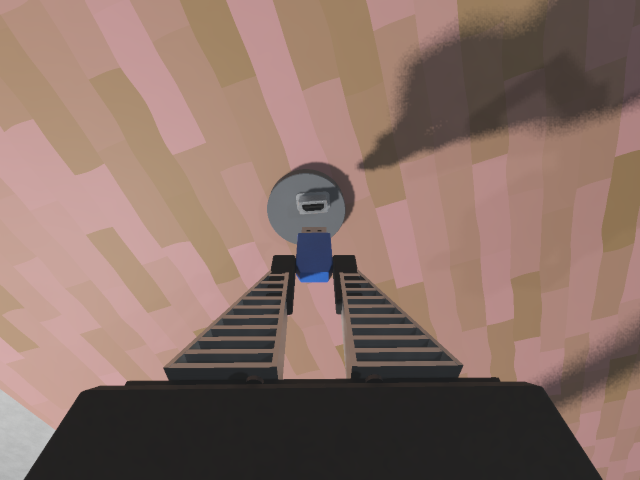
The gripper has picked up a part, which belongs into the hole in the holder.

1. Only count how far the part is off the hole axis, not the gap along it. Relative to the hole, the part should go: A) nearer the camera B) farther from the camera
A

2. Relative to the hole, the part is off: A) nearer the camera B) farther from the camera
B

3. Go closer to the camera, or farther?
Closer.

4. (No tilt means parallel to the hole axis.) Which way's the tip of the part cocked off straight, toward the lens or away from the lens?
Toward

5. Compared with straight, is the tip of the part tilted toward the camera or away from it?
The tip is tilted 4° toward the camera.
